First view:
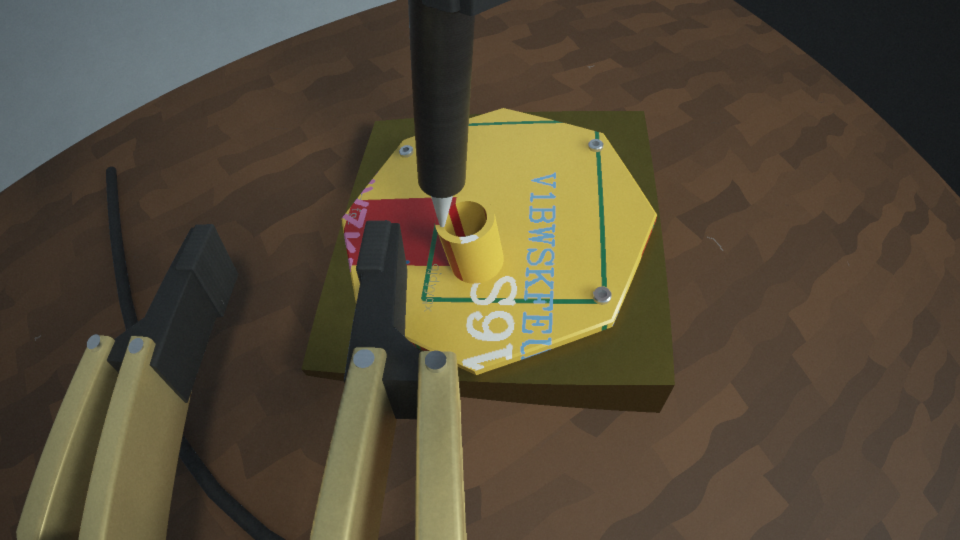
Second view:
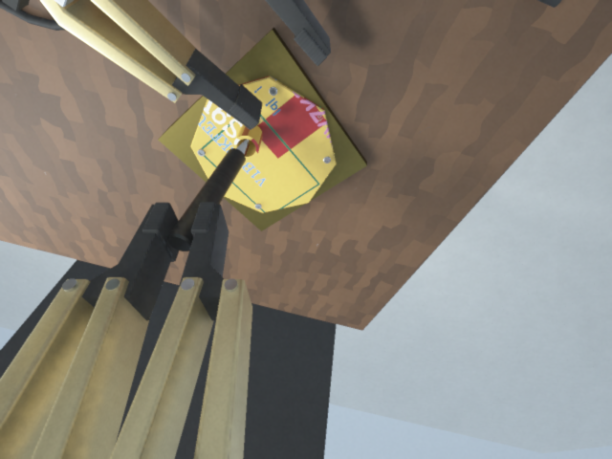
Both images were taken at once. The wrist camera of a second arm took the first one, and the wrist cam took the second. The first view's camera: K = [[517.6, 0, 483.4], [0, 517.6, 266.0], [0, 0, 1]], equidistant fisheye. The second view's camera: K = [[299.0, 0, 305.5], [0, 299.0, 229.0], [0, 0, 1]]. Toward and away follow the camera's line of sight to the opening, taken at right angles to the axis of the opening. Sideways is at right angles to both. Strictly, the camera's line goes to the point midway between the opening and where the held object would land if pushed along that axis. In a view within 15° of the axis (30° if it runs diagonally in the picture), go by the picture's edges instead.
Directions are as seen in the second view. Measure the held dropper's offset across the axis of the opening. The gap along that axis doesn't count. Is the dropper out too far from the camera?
No

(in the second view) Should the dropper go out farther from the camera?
Yes

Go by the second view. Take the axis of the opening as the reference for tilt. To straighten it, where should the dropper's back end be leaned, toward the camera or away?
It should be leaned toward the camera.

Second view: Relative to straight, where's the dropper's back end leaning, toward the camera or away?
It's leaning away from the camera.

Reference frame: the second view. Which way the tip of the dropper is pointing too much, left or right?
It points too much to the right.

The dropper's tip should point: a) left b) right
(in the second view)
a
